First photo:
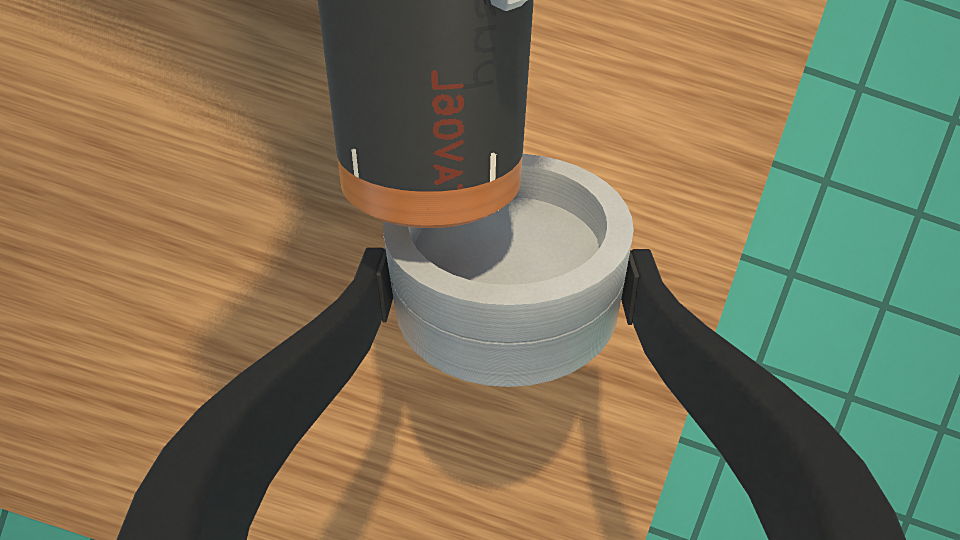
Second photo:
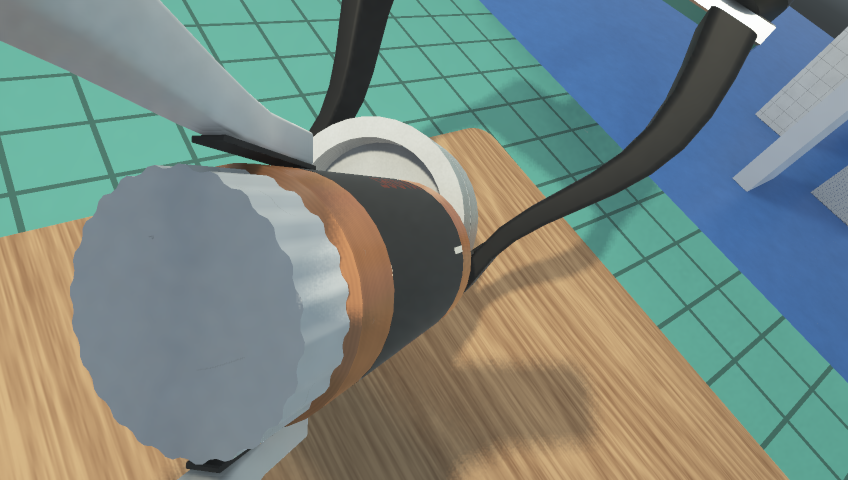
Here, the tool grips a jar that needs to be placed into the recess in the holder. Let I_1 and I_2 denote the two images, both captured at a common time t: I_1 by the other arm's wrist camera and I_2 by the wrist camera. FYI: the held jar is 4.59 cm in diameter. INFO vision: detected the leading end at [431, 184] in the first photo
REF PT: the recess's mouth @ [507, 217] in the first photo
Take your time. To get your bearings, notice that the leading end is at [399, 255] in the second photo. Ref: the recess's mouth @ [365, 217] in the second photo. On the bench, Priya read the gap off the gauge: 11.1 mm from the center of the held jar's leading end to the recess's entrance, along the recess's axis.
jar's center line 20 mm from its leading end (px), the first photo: [429, 110]
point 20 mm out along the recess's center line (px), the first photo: [507, 153]
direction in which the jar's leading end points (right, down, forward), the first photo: [-0.02, 0.81, 0.59]
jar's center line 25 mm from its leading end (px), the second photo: [362, 265]
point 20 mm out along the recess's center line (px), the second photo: [340, 216]
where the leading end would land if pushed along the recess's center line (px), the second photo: [409, 253]
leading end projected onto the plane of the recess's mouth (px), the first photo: [434, 218]

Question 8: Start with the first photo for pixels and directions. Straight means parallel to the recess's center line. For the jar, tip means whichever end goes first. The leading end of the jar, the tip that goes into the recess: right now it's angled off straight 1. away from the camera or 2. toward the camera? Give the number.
2

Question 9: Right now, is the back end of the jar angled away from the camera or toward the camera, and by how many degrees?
Away from the camera, 5 degrees

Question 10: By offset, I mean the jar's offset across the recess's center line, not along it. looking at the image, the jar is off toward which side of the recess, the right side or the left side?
the left side

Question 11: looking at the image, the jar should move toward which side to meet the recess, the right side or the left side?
the right side

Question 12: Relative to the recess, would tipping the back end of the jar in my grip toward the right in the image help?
No

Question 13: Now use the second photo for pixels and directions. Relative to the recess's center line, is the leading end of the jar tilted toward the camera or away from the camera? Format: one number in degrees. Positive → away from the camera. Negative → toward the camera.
-5

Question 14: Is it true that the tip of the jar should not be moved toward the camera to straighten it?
Yes
